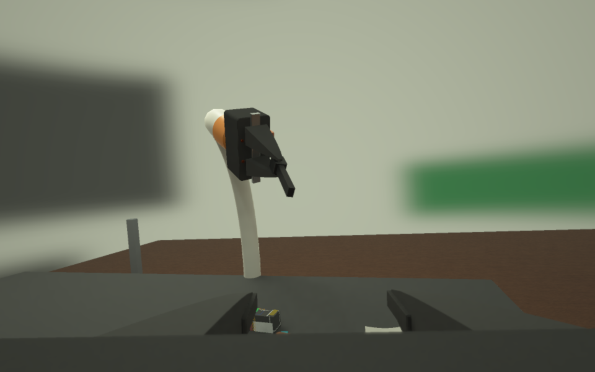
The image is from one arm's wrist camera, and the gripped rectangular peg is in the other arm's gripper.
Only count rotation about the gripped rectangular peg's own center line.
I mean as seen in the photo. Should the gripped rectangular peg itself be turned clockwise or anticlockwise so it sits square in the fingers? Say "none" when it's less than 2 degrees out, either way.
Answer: anticlockwise
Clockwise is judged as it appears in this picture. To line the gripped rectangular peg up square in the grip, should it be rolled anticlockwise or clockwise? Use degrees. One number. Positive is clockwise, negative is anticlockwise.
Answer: -11
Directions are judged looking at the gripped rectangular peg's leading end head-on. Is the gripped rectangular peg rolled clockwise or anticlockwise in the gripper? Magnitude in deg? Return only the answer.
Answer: 11 degrees clockwise
